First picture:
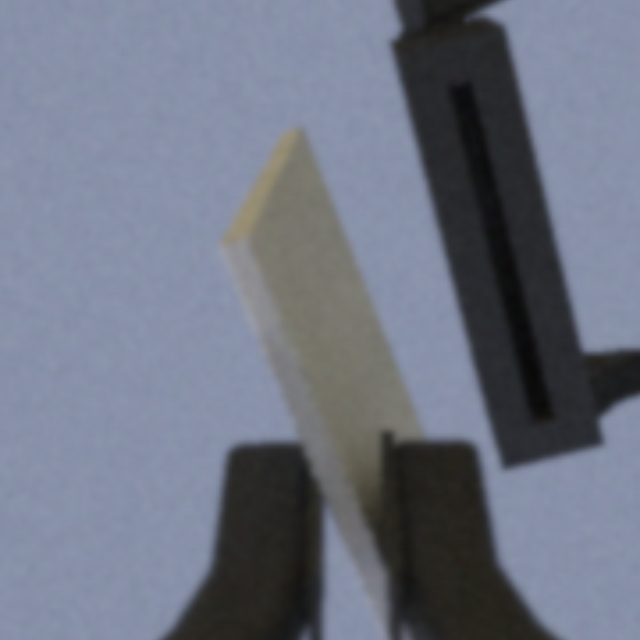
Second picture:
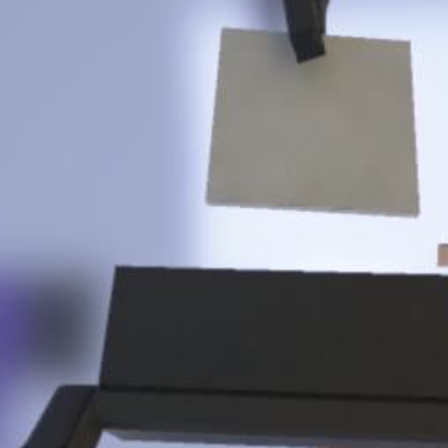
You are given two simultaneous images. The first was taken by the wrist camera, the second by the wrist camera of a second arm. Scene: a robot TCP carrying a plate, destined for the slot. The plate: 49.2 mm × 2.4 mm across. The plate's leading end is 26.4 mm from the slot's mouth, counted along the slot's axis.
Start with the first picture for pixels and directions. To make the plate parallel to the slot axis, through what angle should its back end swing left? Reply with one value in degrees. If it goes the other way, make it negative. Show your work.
Leading end at [368, 318]
50 mm back along its center line: [347, 501]
If it were straight, that would be at [379, 484]
The difference has a component of 31.3 px left
At about 11.98 px/mm, that's 31.3 / 11.98 = 2.6 mm
Its back end leans asin(2.6 / 50) = 3° that way, so its leading end points right
Final answer: -3
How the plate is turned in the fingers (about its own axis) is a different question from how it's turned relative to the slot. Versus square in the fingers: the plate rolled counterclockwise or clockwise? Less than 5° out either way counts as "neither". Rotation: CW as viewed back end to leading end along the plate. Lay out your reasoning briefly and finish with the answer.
Across its leading end, its midline runs from [359, 322] to [378, 315]
Square in the fingers, that would run from [358, 318] to [378, 318]
So it's rolled about 20° counterclockwise
Final answer: Counterclockwise
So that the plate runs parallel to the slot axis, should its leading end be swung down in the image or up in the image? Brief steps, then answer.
Leading end at [368, 318]
50 mm back along its center line: [347, 501]
If it were straight, that would be at [379, 484]
The difference has a component of 17.5 px down in the image
At about 11.18 px/mm, that's 17.5 / 11.18 = 1.6 mm
Its back end leans asin(1.6 / 50) = 2° that way, so its leading end points up in the image
Final answer: Down
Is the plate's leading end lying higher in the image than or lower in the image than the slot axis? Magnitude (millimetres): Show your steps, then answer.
Leading end at [368, 318], slot at [504, 256]
Gap along the axis ≈ 26.4 mm
Pushed straight in, it lands at [365, 266]
Its miss has a component of 9.4 px down in the image
Scale that way ≈ 6.96 px/mm
Offset = 9.4 / 6.96 = 1.4 mm
Final answer: 1.4 mm lower
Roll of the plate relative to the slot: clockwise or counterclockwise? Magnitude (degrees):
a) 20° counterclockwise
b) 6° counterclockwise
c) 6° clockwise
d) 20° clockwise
b
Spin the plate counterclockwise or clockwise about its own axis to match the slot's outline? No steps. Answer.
Clockwise
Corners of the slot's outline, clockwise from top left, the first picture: [449, 86], [472, 80], [555, 417], [534, 422]
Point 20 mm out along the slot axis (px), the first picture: [522, 293]
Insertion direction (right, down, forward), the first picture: [-0.01, -0.22, 0.97]
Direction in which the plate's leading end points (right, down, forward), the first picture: [0.04, -0.25, 0.97]
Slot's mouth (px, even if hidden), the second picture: [288, 285]
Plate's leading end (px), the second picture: [312, 209]
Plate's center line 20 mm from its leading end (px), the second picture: [314, 138]
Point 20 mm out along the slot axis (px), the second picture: [292, 192]
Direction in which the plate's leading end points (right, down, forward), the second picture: [-0.03, 0.92, -0.39]
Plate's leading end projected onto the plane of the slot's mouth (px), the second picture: [308, 318]
